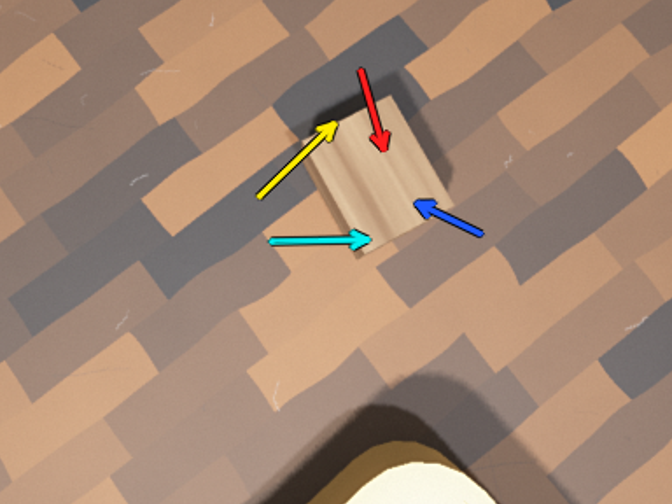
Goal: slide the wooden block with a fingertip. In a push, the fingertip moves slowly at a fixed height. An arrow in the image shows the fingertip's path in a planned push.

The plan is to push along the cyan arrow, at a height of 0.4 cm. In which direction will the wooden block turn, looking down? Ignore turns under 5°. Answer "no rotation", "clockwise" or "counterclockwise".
counterclockwise
